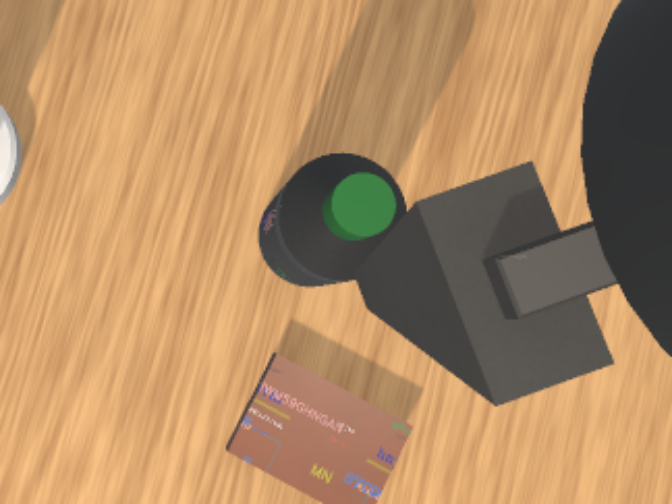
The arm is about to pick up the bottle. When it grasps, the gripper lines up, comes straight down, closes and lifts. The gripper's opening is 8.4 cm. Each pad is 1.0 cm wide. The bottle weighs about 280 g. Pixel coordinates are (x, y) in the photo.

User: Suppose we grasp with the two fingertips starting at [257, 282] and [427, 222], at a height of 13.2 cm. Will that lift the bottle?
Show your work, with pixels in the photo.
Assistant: Way in: clear.
The fingers overlap it by 2.5 cm from their tips.
They only catch its edge, so the first finger pushes it aside.
Answer: No
